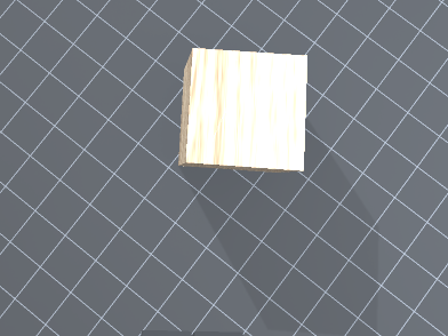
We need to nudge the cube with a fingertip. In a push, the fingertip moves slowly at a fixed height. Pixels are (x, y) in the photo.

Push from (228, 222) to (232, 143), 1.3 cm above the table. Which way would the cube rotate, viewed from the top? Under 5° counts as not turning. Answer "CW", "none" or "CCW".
none
